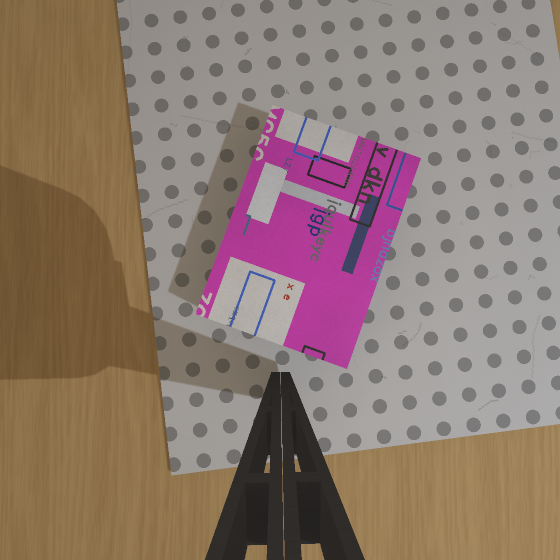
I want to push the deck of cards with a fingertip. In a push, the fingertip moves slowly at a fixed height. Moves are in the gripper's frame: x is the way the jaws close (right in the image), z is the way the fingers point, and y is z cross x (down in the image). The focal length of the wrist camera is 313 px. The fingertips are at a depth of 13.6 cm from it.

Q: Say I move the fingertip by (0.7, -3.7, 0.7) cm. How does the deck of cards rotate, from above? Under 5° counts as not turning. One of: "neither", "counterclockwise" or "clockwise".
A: neither

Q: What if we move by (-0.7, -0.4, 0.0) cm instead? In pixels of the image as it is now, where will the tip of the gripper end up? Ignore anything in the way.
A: (264, 381)
